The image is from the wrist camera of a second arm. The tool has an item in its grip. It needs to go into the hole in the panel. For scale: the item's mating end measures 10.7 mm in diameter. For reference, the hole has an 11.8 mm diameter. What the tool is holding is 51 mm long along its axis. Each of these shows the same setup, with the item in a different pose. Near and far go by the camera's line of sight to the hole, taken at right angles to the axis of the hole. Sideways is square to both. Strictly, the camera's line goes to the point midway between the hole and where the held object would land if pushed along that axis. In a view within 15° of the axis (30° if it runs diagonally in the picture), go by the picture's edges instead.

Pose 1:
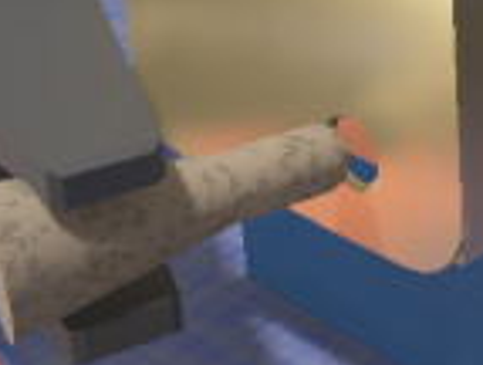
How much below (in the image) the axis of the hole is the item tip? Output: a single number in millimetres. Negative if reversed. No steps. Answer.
-1.0

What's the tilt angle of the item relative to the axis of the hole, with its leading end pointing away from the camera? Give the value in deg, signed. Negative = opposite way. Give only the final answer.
-15

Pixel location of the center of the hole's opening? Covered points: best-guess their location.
[351, 153]

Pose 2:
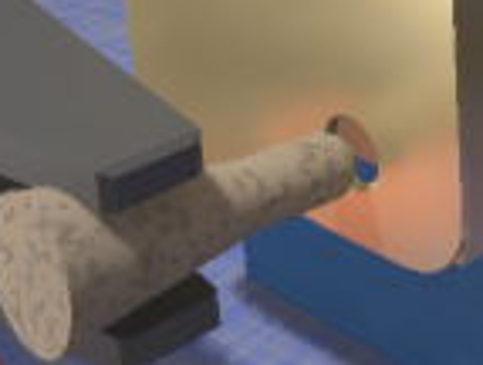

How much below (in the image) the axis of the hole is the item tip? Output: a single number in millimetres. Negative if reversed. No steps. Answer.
0.4

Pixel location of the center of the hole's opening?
[351, 153]

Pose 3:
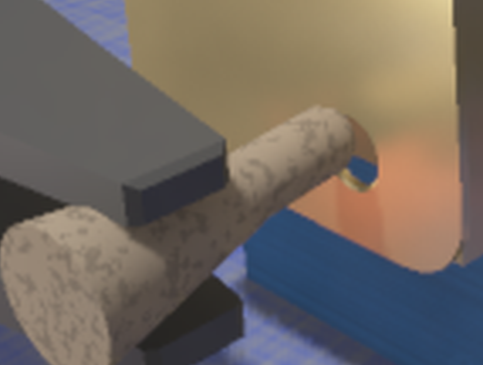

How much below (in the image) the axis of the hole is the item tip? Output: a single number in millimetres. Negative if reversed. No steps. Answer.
-3.8

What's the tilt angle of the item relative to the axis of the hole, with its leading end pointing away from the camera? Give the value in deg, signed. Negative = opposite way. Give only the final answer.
3

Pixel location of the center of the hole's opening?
[351, 153]

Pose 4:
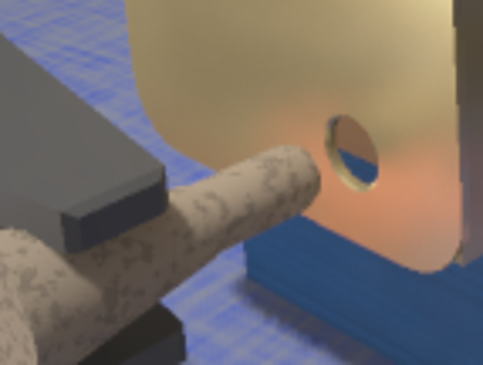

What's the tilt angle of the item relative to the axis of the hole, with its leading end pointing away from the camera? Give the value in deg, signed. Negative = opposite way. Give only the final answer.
0

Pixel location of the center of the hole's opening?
[351, 153]

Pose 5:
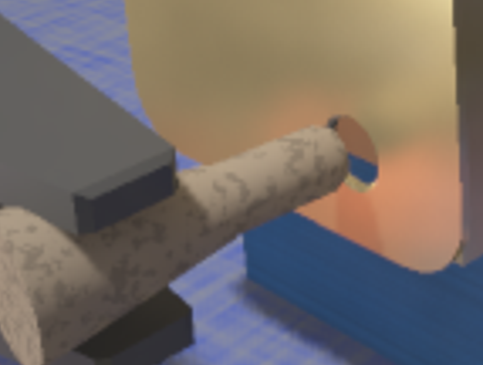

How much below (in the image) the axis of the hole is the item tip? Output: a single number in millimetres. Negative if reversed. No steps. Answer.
-1.1

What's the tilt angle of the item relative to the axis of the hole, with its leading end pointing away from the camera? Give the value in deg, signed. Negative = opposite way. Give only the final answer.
-8

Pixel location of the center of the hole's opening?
[351, 153]

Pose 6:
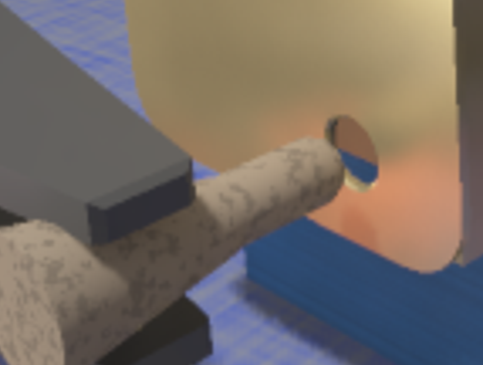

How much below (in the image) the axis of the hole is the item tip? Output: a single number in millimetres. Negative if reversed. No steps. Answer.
0.0

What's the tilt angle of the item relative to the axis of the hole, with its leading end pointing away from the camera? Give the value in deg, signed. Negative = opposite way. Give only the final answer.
0

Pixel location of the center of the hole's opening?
[351, 153]

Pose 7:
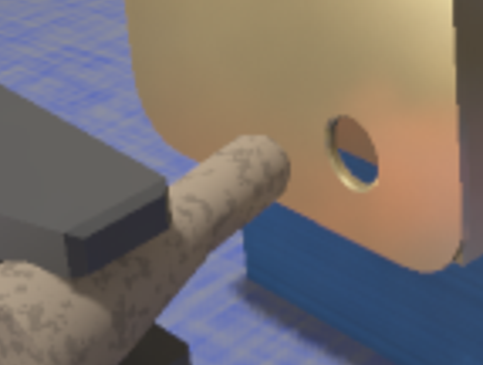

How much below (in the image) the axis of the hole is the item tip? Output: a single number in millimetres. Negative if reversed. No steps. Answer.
-4.4

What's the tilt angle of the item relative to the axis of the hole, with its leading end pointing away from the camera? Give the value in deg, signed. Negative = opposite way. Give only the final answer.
9

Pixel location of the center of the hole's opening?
[351, 153]

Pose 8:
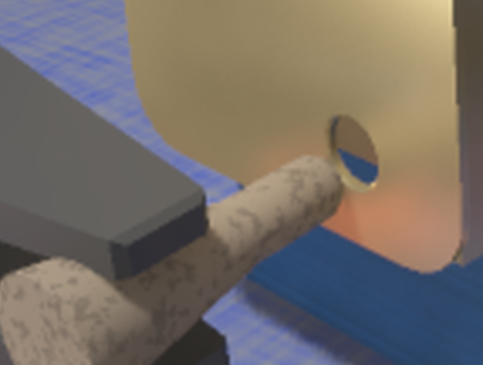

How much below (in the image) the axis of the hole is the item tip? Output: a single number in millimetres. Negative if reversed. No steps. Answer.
2.1

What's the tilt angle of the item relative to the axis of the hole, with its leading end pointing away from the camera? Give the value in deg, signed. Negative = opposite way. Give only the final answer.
2

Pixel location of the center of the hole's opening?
[351, 153]
